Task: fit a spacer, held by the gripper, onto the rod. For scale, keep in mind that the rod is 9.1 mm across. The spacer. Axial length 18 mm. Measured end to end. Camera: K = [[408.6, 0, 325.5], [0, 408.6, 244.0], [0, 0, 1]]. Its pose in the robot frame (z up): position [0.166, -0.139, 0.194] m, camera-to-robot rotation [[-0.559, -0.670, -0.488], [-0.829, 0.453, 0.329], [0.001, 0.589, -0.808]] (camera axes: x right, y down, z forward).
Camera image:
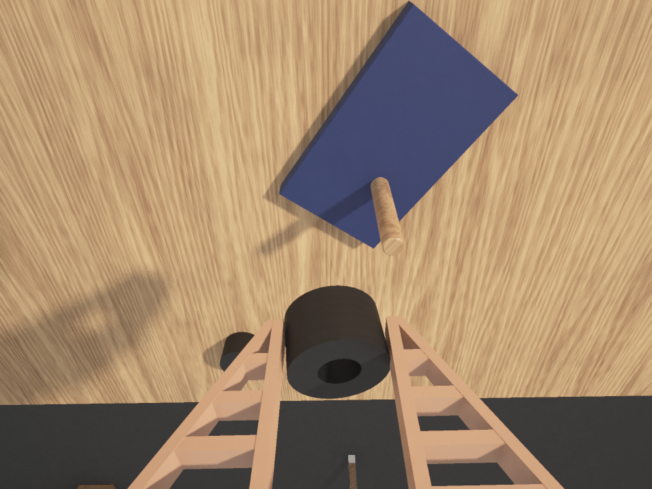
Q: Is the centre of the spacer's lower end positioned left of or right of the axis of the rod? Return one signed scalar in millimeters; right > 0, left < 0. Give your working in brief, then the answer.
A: Leading end at (330, 317), rod at (393, 247)
Gap along the axis ≈ 46.3 mm
Pushed straight on, it lands at (329, 228)
Its miss has a component of 61.2 px left
Scale that way ≈ 2.57 px/mm
Offset = 61.2 / 2.57 = 23.8 mm
So: -23.8
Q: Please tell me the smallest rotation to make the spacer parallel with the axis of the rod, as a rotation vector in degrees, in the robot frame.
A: [-3, 8, 0]
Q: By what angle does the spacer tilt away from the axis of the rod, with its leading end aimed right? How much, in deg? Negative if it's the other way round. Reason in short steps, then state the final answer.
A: Leading end at (330, 317)
10 mm back along its center line: (335, 345)
If it were straight, that would be at (331, 344)
The difference has a component of 3.6 px right
At about 3.65 px/mm, that's 3.6 / 3.65 = 1.0 mm
Its tail end leans asin(1.0 / 10) = 6° that way, so its leading end points left
So: -6
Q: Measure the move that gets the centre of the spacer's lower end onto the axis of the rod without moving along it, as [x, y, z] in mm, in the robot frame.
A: [-21.8, -16.0, 0.0]
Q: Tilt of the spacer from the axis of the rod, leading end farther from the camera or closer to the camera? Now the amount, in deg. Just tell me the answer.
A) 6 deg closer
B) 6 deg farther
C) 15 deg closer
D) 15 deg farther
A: A
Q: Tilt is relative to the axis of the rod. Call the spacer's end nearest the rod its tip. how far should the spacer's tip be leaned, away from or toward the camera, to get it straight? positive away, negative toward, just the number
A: +6°
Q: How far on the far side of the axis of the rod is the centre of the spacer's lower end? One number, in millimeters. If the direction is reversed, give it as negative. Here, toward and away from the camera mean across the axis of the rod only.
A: -12.9
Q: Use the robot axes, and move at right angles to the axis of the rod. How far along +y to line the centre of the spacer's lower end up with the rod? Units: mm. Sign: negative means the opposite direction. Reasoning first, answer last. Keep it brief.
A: Move right ≈ 23.8 mm, along [-0.43, -0.90, 0.00]
Move farther from the camera ≈ 12.9 mm, along [-0.90, 0.43, 0.00]
y: 23.8 × -0.9 + 12.9 × 0.43 = -15.9 mm
So: -15.9
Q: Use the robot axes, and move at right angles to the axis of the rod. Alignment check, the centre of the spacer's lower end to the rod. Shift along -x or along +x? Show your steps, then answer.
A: Move right ≈ 23.8 mm, along [-0.43, -0.90, 0.00]
Move farther from the camera ≈ 12.9 mm, along [-0.90, 0.43, 0.00]
x: 23.8 × -0.43 + 12.9 × -0.9 = -21.8 mm
So: -x
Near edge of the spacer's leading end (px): (324, 285)
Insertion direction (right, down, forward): [0.00, -0.59, 0.81]
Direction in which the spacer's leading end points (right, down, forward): [-0.12, -0.65, 0.75]
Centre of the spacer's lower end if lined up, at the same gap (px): (414, 338)
